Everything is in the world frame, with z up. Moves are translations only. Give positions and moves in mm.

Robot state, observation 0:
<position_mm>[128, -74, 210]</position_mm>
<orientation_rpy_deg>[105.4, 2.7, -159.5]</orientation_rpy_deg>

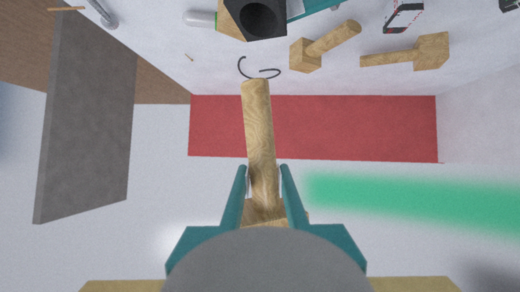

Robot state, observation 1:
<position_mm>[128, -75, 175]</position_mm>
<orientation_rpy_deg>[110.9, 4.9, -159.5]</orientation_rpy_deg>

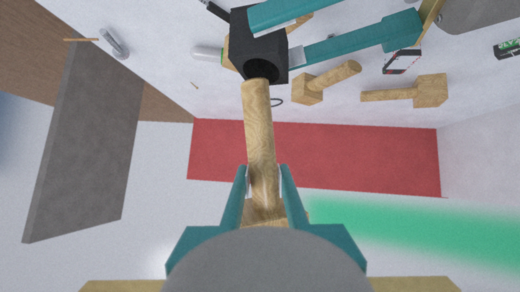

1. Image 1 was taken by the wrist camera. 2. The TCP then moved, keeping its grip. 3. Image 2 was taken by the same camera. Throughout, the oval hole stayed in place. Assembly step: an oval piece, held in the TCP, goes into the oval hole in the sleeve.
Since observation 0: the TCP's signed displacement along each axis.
[0, -1, -35]

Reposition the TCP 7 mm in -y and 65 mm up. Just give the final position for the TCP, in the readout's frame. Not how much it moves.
[128, -82, 240]

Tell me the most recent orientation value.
[110.9, 4.9, -159.5]
